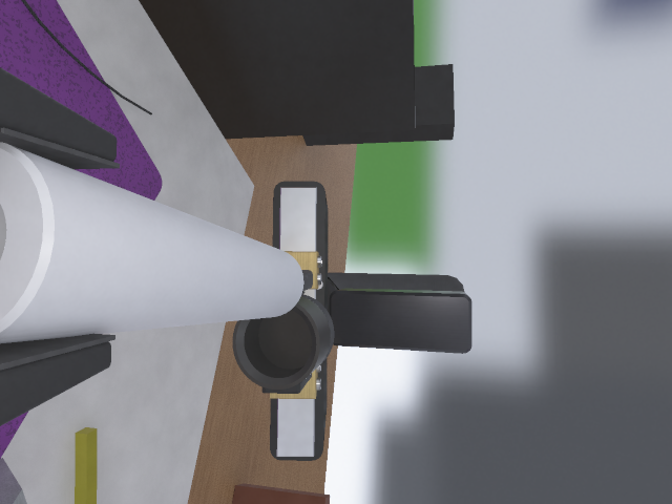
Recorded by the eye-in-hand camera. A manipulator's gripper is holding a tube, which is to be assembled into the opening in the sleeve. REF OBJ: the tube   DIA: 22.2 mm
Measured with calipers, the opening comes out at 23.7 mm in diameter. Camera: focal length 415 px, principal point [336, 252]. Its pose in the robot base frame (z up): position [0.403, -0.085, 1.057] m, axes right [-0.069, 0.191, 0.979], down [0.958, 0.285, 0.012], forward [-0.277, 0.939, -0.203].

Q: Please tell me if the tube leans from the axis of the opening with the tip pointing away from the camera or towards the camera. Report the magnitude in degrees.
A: 1 deg away

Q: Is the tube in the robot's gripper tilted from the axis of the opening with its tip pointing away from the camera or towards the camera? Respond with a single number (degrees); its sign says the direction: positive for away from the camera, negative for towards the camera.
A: 1

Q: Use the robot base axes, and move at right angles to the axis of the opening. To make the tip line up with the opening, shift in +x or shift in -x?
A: +x

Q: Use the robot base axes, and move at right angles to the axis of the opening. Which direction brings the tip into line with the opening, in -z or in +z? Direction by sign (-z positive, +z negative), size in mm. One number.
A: -1.4

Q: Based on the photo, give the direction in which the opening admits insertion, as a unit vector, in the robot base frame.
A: [-0.24, 0.97, 0.00]

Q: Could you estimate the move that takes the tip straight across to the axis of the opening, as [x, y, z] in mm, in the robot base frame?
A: [19.1, 4.7, 1.4]

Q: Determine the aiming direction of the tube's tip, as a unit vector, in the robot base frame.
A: [-0.17, 0.99, -0.01]
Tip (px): [270, 282]
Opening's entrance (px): [275, 343]
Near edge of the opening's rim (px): [308, 334]
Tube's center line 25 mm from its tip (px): [238, 278]
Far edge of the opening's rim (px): [242, 351]
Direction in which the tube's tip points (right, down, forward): [0.19, 0.12, 0.97]
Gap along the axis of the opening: 1.9 mm
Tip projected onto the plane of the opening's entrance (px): [272, 282]
